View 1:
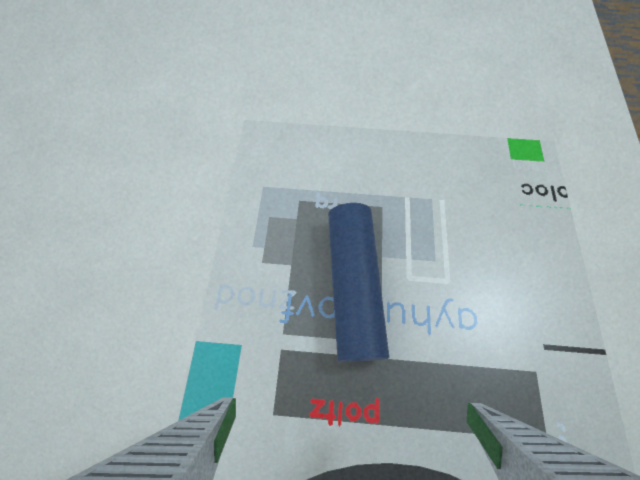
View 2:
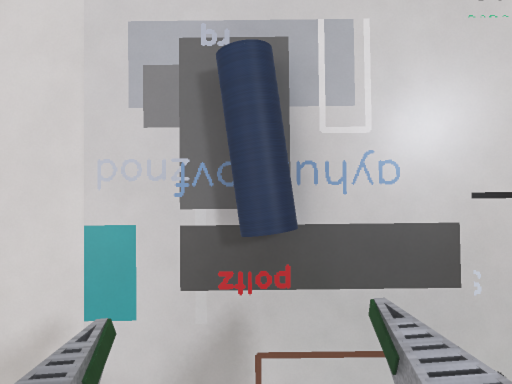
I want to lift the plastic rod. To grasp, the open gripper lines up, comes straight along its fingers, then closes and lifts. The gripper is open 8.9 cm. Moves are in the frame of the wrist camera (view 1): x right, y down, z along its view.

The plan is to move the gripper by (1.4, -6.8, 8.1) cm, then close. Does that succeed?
No.
